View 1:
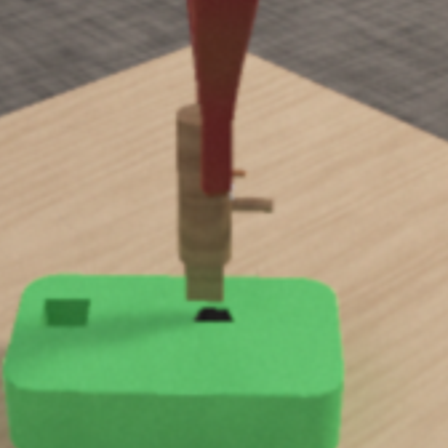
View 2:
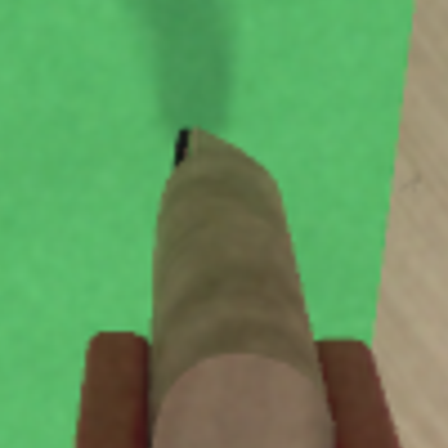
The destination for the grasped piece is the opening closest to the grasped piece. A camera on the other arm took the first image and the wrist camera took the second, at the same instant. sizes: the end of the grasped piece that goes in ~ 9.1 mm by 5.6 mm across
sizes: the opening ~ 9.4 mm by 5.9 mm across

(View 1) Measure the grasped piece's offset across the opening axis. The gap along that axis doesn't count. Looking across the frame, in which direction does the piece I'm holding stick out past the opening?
To the left.
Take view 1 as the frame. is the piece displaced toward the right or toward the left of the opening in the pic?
toward the left
